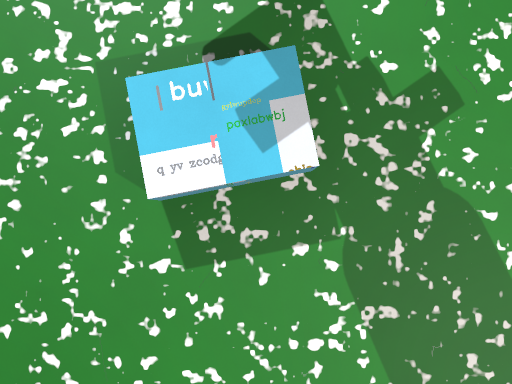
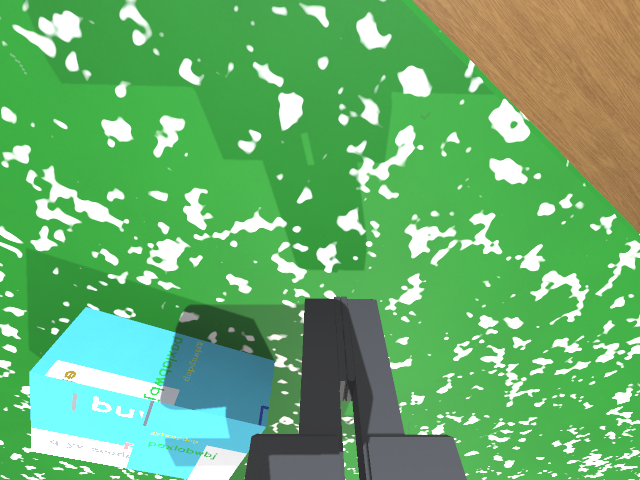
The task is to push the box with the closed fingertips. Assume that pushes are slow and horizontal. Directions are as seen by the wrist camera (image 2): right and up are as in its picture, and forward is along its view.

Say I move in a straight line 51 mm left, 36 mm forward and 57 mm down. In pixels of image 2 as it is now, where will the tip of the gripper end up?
(229, 408)

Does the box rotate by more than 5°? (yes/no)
yes
